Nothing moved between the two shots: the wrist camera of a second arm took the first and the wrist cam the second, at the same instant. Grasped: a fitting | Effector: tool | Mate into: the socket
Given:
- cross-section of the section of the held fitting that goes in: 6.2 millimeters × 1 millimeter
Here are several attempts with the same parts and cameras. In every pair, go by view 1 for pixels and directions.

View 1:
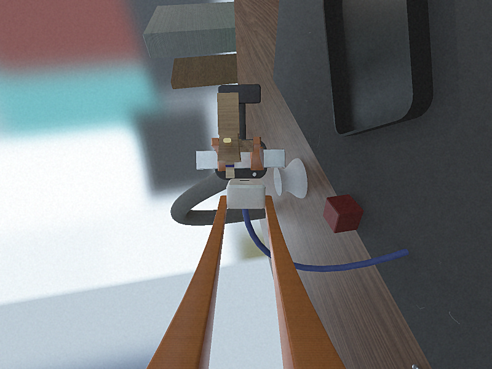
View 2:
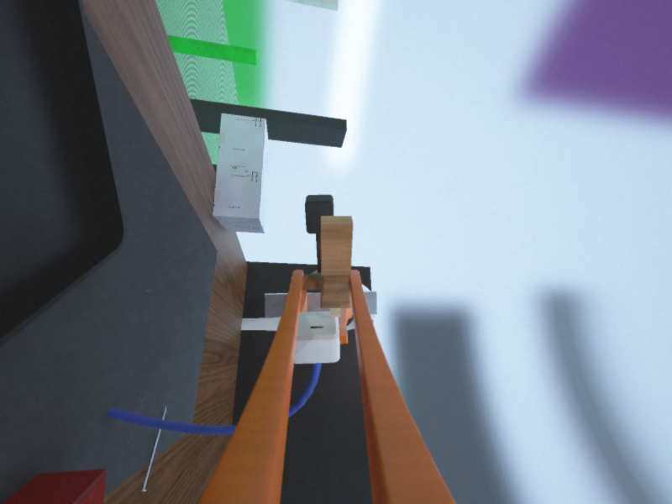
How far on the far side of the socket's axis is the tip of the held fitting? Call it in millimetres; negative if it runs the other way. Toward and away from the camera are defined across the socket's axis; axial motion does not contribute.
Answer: -5.5

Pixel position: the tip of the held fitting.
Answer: [230, 178]

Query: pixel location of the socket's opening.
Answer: [244, 180]

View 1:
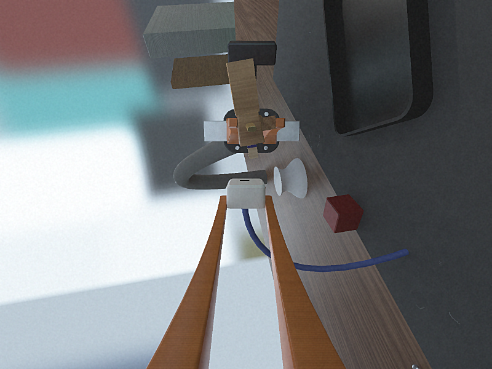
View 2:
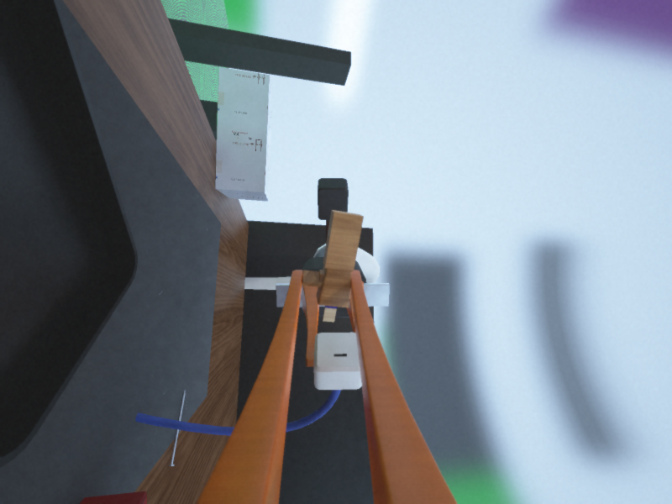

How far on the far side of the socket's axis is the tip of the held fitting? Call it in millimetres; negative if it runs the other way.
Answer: -7.8

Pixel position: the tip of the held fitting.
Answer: [253, 158]

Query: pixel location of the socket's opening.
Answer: [244, 180]

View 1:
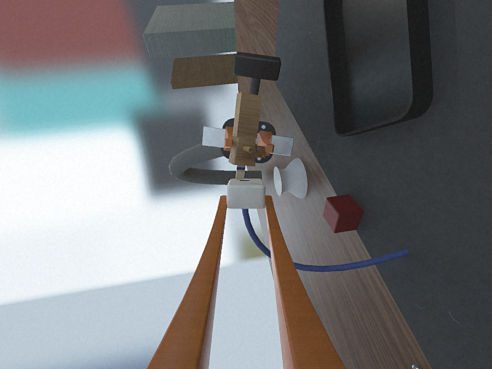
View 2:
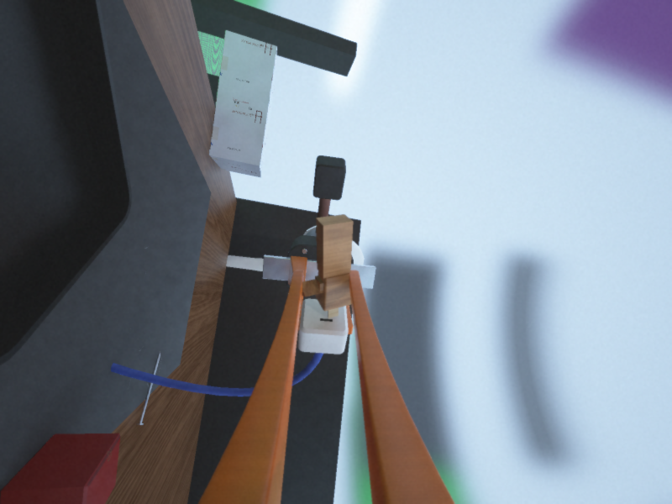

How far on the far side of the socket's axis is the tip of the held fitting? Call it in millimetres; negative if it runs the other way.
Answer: -2.4

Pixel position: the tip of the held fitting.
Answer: [239, 180]

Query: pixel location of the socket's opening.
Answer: [244, 180]
